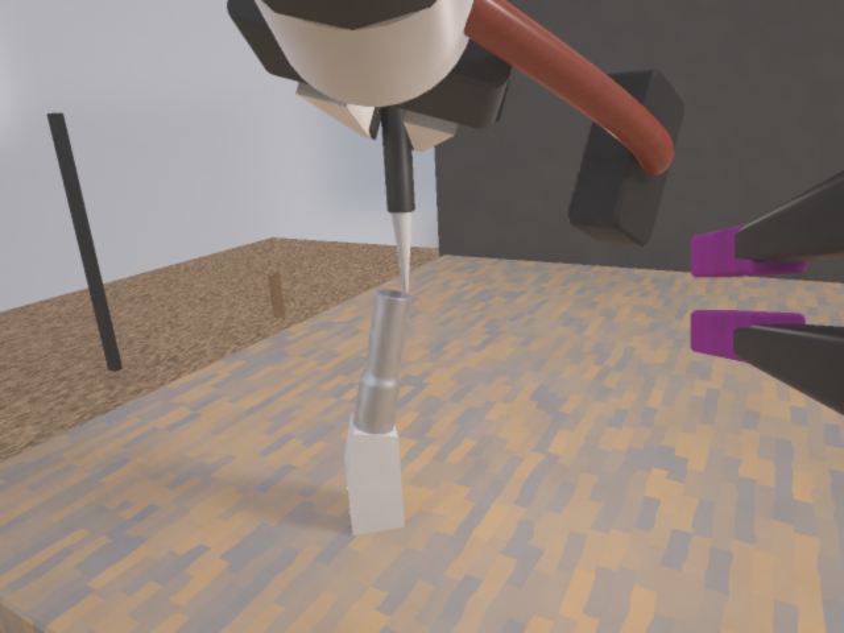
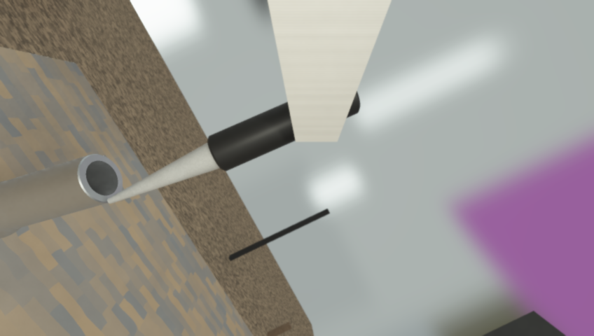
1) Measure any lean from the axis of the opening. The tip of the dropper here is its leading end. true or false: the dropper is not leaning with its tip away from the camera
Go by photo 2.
true

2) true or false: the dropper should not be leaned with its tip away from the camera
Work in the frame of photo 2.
false

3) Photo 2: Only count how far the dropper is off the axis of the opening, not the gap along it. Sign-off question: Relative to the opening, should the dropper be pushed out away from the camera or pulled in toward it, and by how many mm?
Out away from the camera, 2 mm

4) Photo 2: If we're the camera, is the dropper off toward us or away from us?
toward us

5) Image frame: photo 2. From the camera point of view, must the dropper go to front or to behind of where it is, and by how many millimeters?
To behind, 2 mm

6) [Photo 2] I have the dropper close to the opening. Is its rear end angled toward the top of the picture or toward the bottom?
Top

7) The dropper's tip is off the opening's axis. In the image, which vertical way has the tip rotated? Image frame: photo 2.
Down

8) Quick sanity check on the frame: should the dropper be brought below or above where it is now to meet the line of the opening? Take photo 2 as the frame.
Above
